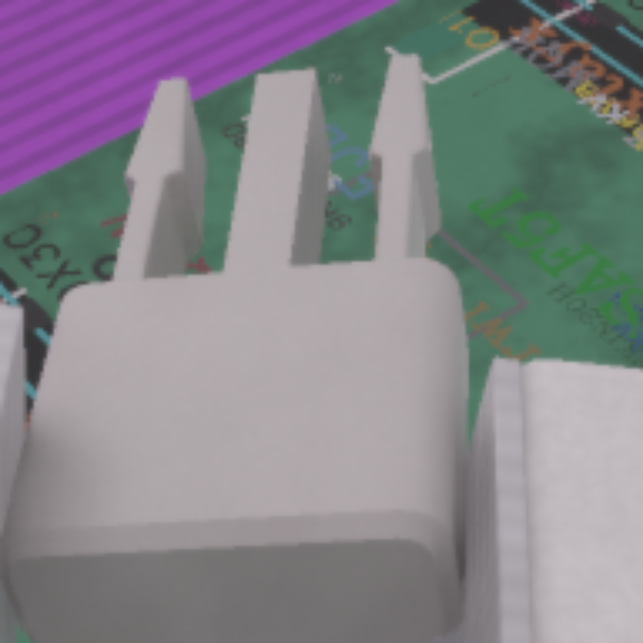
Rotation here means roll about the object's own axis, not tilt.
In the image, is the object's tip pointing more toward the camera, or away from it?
Away
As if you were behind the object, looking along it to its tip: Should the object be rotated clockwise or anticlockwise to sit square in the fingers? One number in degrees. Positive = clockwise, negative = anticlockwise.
16
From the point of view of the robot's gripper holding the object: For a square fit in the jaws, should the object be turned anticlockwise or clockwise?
Clockwise
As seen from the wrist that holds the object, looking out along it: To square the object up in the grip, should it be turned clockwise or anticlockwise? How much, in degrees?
16 deg clockwise
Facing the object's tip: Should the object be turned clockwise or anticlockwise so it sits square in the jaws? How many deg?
16 deg anticlockwise
